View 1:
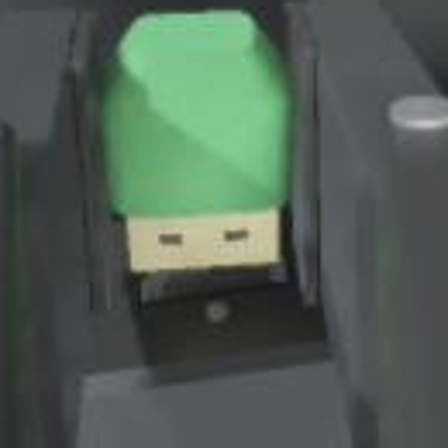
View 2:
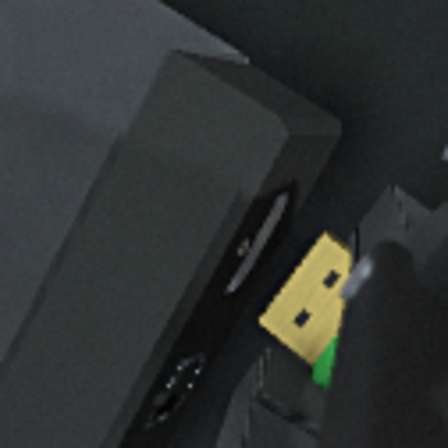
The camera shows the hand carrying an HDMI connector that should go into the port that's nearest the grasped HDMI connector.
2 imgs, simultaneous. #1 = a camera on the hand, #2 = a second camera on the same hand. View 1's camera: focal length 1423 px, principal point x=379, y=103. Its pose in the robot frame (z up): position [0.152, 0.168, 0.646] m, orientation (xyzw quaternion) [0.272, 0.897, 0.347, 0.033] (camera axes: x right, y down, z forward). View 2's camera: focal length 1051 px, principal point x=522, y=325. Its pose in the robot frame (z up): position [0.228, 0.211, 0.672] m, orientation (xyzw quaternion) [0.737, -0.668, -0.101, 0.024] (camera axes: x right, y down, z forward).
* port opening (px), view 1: x=214, y=273
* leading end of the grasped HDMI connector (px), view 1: x=204, y=251
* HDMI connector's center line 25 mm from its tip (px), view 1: x=194, y=51
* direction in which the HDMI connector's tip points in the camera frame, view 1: [-0.04, 0.76, 0.64]
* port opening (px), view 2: x=258, y=243
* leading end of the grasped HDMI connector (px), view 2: x=295, y=274
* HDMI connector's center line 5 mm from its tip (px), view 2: x=326, y=300
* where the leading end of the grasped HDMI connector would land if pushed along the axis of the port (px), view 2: x=248, y=245
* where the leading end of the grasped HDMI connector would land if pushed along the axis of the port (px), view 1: x=215, y=297
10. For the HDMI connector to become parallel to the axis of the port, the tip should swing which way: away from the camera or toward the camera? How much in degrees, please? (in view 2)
away, 2°
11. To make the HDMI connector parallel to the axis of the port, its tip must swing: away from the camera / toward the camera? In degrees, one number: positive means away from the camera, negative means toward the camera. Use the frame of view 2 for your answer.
2
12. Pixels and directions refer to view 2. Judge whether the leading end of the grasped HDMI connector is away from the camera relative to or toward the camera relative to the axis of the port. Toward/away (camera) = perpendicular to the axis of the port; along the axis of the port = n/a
toward
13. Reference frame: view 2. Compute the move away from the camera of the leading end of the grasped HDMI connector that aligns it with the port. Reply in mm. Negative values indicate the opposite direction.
3.3
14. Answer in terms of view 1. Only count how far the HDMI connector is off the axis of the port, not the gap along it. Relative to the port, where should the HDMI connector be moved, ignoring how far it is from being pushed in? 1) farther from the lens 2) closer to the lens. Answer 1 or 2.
1
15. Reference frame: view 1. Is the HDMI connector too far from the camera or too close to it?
Too close to the camera, by 3.4 mm.
